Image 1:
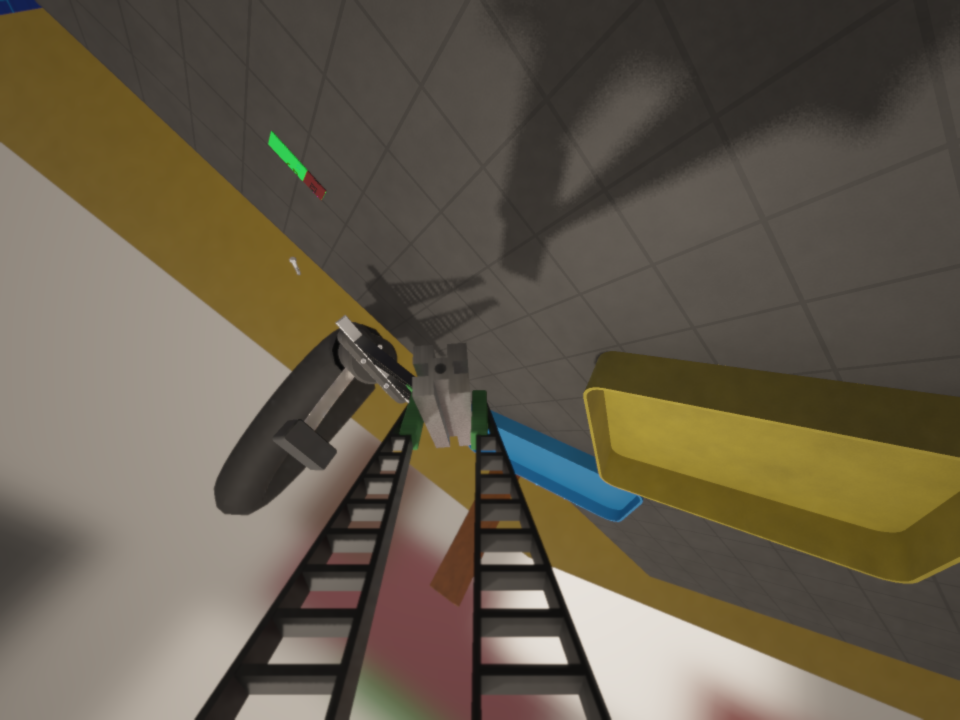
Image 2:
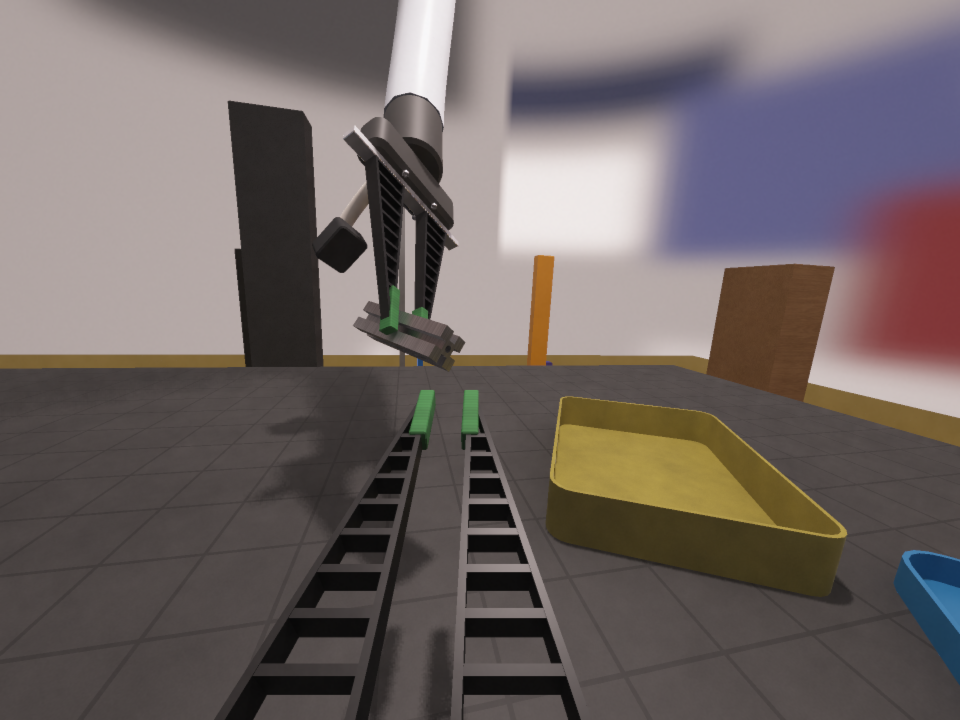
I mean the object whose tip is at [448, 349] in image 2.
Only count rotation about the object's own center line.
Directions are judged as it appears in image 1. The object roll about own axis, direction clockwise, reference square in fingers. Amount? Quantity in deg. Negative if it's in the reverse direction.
-5

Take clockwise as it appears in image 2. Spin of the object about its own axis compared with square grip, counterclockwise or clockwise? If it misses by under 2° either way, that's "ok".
clockwise

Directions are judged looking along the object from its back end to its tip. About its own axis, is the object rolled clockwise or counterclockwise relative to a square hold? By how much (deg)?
counterclockwise, 5°
